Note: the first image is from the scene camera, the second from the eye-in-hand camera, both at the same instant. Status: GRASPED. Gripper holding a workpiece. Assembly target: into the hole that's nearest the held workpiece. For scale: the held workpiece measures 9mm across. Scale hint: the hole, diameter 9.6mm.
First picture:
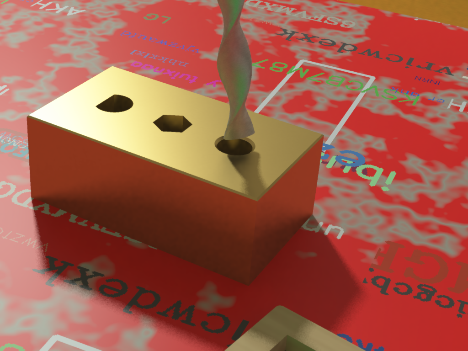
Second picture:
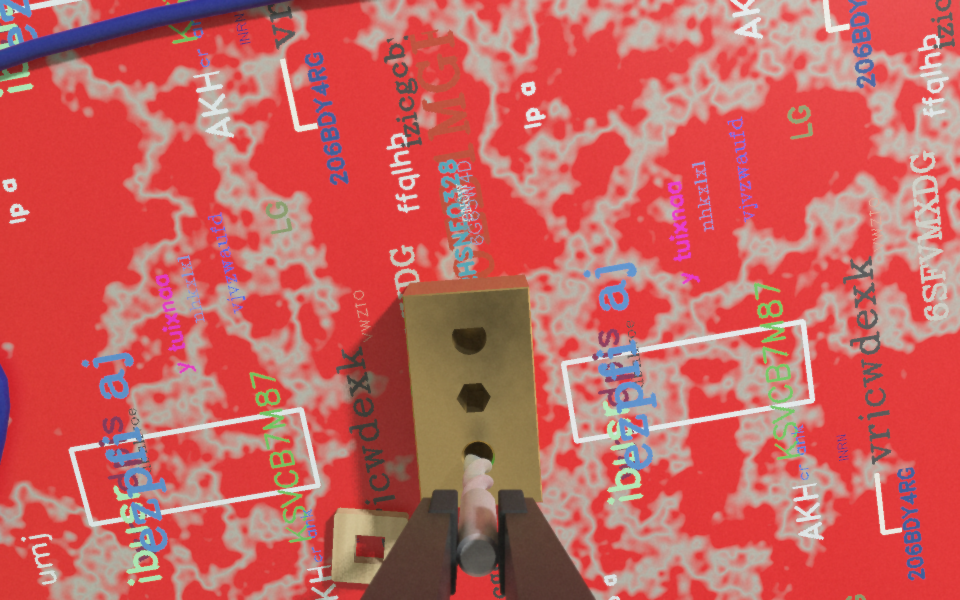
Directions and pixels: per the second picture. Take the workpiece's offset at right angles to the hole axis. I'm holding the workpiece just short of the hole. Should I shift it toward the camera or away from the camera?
I should shift it toward the camera.
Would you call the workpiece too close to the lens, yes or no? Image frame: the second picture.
No
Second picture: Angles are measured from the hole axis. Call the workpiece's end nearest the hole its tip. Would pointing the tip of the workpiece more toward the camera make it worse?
No
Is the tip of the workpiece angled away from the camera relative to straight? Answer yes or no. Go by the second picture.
yes
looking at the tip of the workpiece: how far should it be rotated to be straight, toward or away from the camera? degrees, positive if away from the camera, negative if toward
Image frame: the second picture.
-10°
